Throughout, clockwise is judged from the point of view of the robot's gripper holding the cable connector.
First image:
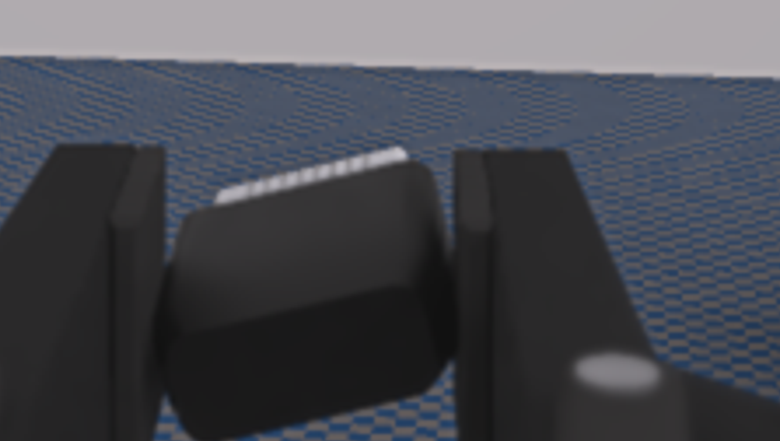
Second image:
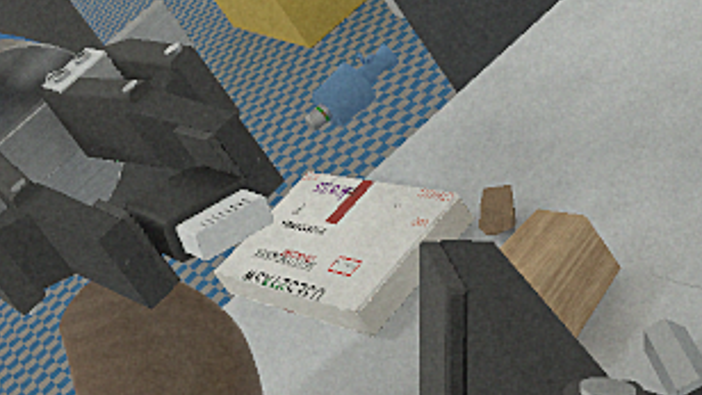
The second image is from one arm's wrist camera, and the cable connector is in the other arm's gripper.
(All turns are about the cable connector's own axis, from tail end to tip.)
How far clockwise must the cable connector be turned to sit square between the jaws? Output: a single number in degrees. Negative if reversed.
+14
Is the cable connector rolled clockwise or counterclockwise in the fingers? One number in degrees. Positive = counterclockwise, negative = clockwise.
+14
